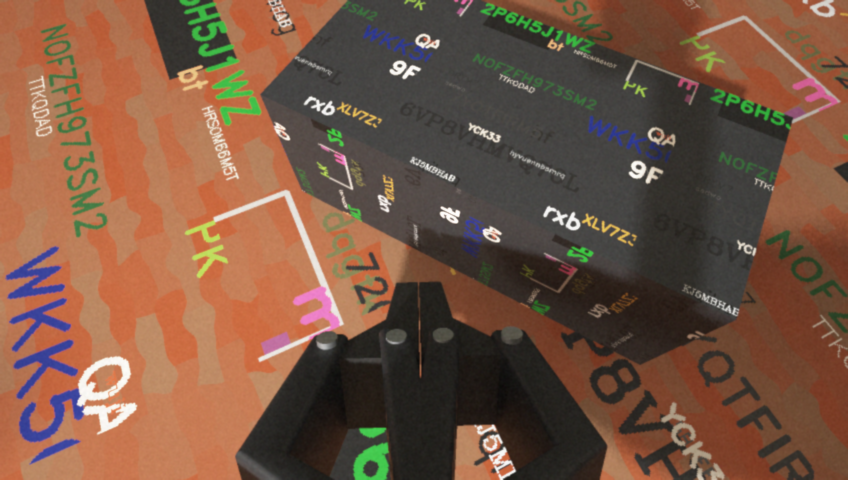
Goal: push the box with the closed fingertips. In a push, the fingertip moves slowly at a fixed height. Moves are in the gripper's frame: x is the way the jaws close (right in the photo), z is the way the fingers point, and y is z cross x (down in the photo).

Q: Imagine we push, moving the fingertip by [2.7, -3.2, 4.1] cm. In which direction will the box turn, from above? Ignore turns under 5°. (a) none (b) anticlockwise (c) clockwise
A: a

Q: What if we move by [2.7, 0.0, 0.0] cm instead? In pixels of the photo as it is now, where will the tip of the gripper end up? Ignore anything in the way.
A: [516, 311]

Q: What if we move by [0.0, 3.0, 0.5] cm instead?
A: [420, 381]

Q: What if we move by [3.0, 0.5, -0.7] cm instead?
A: [528, 341]

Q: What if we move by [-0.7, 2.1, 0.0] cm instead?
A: [398, 370]

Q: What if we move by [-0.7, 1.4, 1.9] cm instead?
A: [397, 313]
